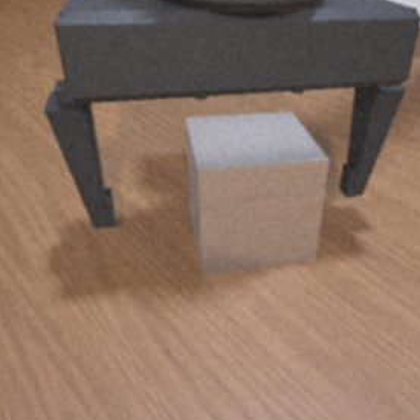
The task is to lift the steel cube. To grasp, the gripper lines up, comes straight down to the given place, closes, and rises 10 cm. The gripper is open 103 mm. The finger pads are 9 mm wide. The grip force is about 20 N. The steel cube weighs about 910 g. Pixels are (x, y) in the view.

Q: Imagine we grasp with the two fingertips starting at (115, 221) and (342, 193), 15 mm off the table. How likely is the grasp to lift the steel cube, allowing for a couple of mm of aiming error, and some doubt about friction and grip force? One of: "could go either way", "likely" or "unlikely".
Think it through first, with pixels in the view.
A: Way in: clear.
The fingers overlap it by 33 mm from their tips.
Width at the pads: 48 mm
Once gripped, the pads press on it head-on.
Weight: about 910 g
Center of mass: (249, 188), 1 mm horizontally from the middle of where it's gripped
The pads can hold that.
Answer: likely
